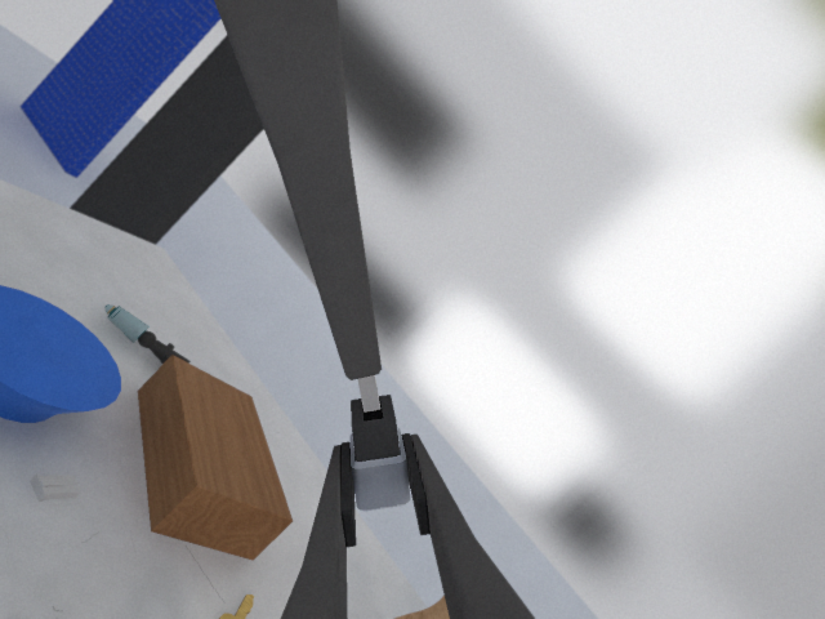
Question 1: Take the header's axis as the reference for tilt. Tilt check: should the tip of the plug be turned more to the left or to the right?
left
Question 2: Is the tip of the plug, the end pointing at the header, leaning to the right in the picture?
Yes
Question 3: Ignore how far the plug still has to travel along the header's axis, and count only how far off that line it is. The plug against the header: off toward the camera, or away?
away
